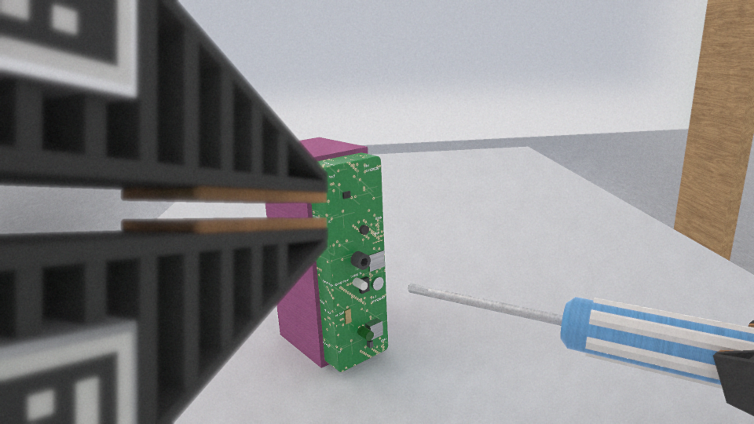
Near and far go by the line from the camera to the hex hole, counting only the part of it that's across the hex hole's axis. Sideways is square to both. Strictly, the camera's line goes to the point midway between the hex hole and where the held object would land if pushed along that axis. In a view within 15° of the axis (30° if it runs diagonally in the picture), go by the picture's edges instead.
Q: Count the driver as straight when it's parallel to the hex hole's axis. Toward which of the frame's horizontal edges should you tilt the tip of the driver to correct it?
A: Toward the top edge

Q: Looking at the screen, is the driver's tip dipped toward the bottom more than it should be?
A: Yes

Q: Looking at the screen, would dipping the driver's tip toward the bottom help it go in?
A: No

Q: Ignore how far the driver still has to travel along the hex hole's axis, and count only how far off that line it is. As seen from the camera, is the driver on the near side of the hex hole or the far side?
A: far

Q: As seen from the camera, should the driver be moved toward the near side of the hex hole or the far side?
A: near

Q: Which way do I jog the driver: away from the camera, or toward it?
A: toward

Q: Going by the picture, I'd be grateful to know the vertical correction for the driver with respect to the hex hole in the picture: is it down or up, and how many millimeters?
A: Up, 1.7 mm

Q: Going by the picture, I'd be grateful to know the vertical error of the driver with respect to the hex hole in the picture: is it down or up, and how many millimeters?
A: Down, 1.7 mm

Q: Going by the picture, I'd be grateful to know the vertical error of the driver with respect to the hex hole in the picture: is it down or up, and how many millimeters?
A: Down, 1.7 mm

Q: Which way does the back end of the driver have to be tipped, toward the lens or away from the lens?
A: Toward the lens

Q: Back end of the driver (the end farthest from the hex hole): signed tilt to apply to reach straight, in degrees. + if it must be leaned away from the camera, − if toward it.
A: -19°
